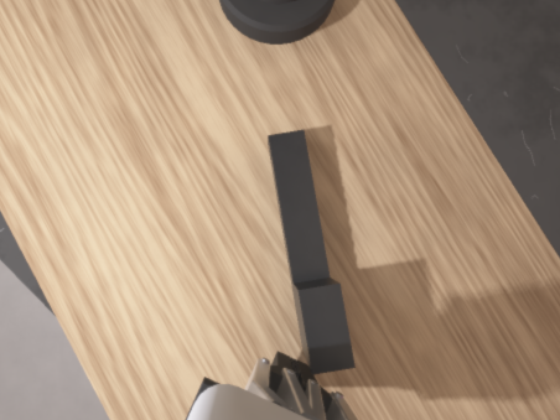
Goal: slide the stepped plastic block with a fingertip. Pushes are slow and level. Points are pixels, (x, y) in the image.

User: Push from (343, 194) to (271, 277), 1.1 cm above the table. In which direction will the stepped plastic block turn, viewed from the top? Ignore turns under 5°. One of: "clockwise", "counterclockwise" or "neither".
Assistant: counterclockwise
